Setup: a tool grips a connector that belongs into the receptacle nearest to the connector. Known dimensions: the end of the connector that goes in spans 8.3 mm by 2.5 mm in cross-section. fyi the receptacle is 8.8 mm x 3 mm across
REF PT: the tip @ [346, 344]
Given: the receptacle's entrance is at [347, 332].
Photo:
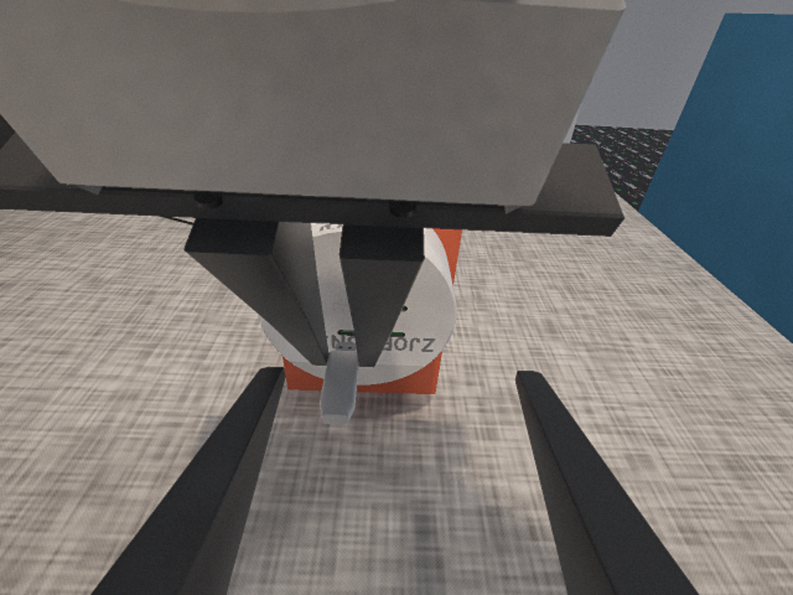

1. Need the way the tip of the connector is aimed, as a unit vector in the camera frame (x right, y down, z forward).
[0.00, -0.59, 0.81]

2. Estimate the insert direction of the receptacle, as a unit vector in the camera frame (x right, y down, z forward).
[0.00, -0.59, 0.81]

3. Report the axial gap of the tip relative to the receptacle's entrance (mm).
7 mm

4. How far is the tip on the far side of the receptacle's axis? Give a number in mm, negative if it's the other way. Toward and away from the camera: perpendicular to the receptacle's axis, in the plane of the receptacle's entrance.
0

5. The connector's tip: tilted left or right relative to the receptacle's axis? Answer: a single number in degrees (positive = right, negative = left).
0

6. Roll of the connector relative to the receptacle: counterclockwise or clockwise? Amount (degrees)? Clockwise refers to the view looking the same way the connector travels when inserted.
0°
